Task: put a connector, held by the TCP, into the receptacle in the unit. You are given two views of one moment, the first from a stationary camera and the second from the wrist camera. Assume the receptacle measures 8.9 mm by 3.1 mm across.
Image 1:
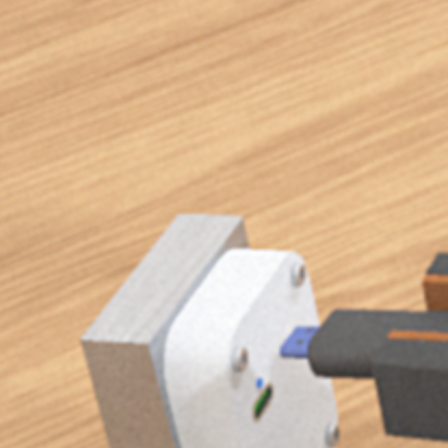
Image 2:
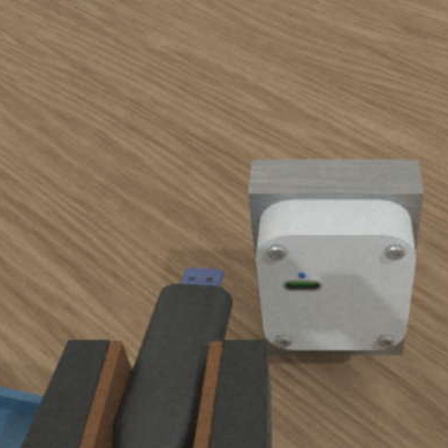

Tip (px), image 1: (289, 341)
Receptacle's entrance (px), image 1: (263, 402)
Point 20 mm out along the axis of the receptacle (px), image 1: (364, 407)
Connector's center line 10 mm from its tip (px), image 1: (341, 343)
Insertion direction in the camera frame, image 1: [-0.97, -0.04, 0.23]
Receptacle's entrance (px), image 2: (302, 285)
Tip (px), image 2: (204, 271)
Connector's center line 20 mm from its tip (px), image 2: (181, 349)
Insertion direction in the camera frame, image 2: [0.00, -0.66, 0.75]
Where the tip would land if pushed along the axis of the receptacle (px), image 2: (215, 210)
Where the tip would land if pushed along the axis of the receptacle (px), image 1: (191, 336)

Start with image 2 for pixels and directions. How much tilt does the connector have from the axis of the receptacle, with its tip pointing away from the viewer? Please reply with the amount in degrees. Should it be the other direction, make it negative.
3

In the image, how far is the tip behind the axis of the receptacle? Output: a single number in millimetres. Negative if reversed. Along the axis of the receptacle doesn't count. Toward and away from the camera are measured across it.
-24

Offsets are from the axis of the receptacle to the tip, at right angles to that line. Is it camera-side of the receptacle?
Yes.

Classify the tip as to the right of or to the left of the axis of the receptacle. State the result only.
Left

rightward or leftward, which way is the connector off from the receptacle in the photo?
leftward

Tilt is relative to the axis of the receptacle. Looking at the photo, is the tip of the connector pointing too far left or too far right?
It's pointing too far right.

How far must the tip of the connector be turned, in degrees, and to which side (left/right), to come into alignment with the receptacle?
4 degrees, left
